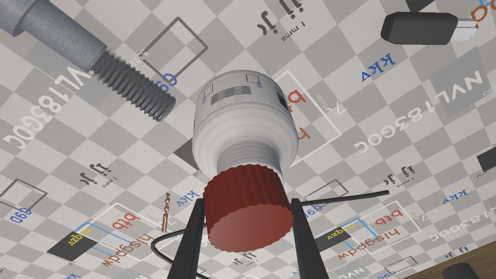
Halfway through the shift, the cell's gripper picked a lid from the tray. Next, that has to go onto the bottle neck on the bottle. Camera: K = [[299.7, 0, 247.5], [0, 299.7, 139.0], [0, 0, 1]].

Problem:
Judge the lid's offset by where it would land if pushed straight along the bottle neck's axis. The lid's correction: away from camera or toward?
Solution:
Away from the camera.
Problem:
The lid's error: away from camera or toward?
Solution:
Toward the camera.
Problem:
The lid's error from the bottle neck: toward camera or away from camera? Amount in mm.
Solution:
Toward camera, 2.2 mm.
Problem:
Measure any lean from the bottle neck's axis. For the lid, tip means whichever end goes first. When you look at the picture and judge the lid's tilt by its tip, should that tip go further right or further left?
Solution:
The tip should go further right.
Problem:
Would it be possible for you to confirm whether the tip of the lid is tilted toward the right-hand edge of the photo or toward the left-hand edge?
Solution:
It is tilted toward the left-hand edge.
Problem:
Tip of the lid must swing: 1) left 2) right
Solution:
2
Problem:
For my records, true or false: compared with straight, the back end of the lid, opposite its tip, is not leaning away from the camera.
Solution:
False
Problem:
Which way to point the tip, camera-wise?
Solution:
Away from the camera.
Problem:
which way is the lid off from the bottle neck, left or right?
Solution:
left
